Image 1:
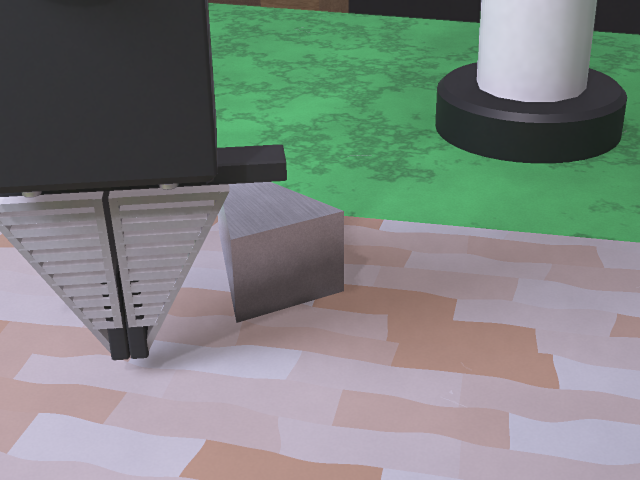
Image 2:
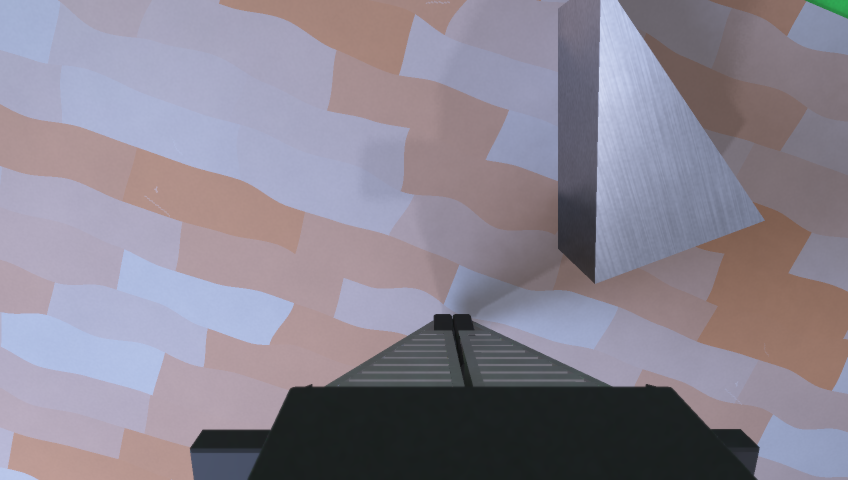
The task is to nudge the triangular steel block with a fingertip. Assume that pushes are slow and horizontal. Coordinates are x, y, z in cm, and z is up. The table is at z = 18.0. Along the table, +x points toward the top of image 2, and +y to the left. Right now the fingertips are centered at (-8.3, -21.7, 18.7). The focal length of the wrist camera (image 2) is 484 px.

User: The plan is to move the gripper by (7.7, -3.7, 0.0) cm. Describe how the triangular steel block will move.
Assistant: It slides, and turns clockwise by about 20° (seen from above).
